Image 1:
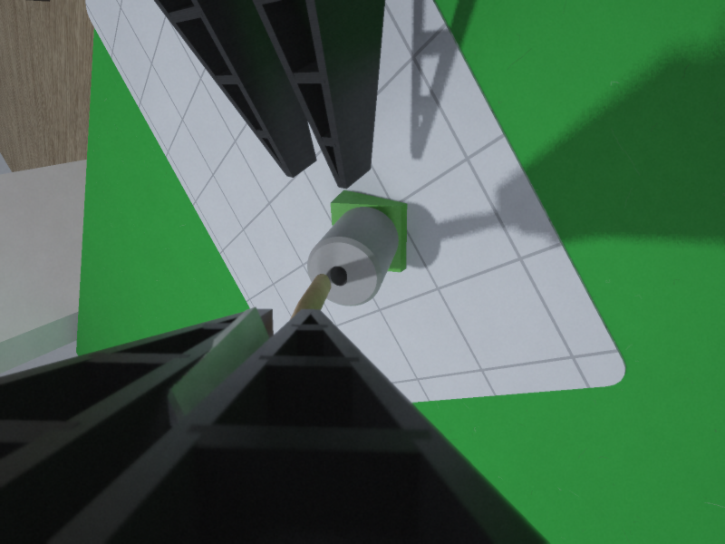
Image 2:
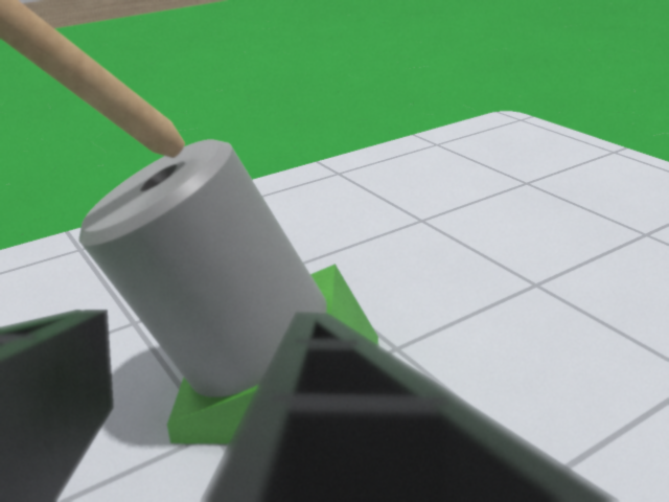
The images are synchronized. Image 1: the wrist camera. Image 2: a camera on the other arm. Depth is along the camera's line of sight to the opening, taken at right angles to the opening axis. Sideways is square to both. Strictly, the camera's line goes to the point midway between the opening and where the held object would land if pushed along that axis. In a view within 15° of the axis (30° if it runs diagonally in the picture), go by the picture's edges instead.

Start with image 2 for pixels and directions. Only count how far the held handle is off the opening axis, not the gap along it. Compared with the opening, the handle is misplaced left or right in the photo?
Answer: Right
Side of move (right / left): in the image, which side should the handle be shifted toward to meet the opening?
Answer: Left
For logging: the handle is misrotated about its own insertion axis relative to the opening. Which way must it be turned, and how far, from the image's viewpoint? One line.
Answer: clockwise 20 degrees
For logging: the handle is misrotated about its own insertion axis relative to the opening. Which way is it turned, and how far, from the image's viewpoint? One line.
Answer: counterclockwise 20 degrees
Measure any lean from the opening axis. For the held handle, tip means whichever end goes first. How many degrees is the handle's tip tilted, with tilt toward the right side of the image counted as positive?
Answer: 19°
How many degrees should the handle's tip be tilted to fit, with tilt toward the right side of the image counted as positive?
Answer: -19°
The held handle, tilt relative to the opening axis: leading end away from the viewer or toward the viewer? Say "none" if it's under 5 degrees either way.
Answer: away
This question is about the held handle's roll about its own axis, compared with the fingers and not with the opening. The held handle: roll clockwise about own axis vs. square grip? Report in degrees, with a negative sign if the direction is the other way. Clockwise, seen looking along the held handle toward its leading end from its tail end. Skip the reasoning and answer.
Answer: -20
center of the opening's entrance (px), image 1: [338, 276]
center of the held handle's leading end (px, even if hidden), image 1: [324, 281]
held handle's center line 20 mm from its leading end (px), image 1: [317, 292]
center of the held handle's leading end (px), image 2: [177, 148]
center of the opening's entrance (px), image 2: [158, 177]
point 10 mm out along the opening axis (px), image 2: [129, 135]
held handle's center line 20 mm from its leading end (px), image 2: [92, 83]
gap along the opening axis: 3.2 mm
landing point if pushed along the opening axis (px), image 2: [186, 161]
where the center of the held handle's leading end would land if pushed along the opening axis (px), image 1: [326, 278]
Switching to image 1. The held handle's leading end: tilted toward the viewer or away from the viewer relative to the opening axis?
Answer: away
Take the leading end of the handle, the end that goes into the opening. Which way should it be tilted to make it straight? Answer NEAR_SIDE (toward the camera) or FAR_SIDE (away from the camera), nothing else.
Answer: NEAR_SIDE
